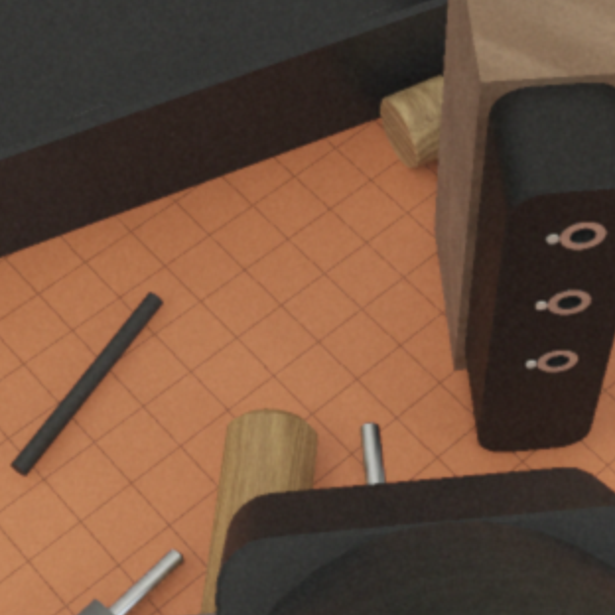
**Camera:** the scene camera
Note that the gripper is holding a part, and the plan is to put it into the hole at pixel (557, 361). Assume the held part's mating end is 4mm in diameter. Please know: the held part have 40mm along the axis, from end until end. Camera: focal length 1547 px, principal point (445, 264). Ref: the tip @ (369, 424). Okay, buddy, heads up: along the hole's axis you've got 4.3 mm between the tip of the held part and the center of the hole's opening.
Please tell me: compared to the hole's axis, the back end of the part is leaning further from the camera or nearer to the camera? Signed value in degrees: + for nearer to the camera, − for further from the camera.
-5

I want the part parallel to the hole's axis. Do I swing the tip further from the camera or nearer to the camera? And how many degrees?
Further, 5°

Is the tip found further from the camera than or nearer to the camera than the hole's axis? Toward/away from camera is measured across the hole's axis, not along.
Further

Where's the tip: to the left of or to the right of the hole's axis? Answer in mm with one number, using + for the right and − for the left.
-38

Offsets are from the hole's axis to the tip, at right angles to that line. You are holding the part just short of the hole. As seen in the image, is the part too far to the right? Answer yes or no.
No

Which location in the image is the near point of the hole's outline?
(557, 355)

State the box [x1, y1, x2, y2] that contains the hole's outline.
[545, 354, 569, 367]

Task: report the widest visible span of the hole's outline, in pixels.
25 px

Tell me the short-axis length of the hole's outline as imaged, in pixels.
12 px

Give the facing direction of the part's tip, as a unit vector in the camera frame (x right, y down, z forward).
[-0.13, -0.87, 0.47]

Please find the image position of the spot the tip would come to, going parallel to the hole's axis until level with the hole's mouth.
(367, 405)

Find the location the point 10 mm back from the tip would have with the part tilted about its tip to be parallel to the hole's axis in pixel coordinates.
(374, 471)
